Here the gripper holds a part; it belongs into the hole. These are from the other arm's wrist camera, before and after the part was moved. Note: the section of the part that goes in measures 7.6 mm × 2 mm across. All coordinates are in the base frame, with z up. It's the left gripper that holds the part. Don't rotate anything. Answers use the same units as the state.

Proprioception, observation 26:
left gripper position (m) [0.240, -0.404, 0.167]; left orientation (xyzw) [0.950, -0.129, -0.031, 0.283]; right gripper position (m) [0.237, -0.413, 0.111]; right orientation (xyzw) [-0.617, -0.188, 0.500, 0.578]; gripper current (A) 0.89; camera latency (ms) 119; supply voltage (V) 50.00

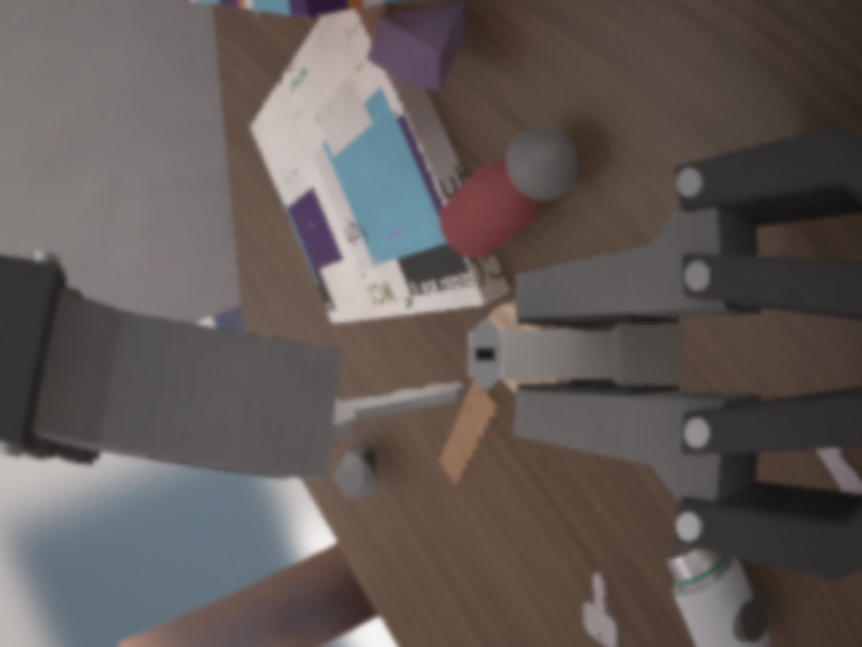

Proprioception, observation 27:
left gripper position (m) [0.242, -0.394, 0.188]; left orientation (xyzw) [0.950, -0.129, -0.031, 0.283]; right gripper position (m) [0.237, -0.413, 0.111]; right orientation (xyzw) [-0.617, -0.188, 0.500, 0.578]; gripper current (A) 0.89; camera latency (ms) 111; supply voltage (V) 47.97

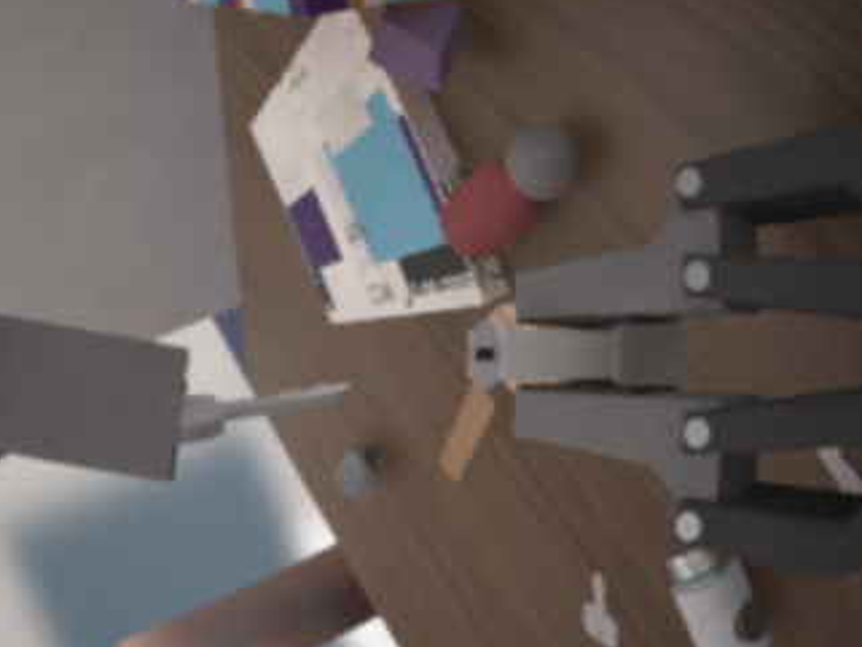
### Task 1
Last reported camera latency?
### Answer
111 ms

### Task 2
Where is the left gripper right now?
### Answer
[0.242, -0.394, 0.188]

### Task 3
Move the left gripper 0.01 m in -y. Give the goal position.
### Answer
[0.242, -0.404, 0.188]

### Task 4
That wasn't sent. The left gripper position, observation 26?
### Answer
[0.240, -0.404, 0.167]
